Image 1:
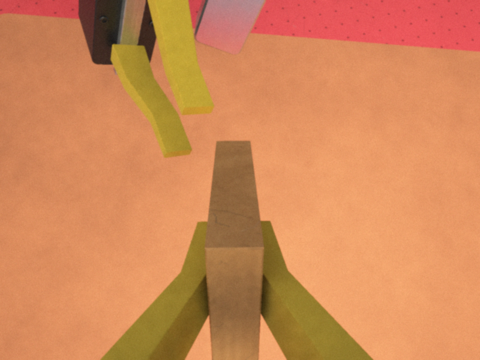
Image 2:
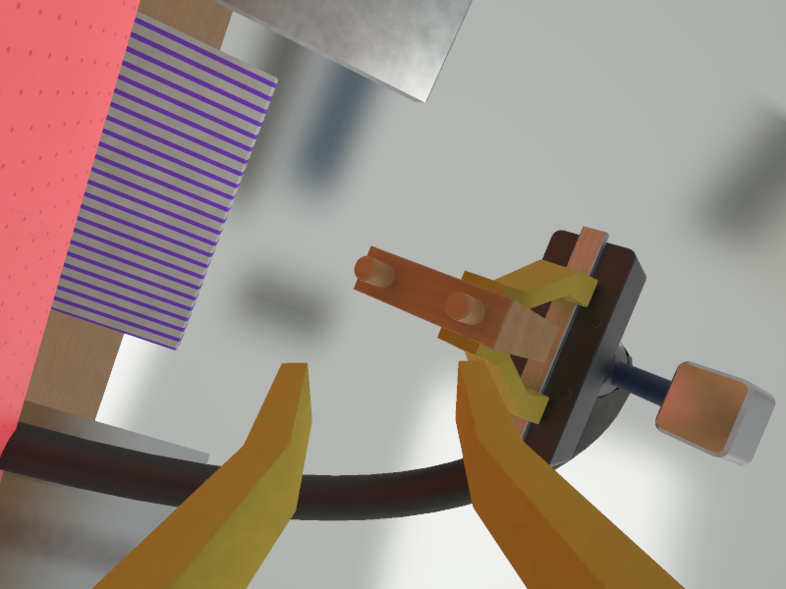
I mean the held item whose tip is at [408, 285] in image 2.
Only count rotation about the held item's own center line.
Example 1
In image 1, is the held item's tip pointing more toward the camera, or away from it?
Away
